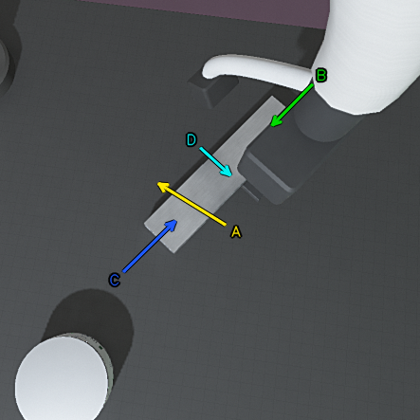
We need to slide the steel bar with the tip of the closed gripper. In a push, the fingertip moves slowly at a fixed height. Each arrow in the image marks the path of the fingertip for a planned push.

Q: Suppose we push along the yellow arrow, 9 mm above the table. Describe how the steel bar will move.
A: It slides, and turns clockwise by about 35° (seen from above).

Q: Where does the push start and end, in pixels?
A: From (224, 224) to (159, 184)
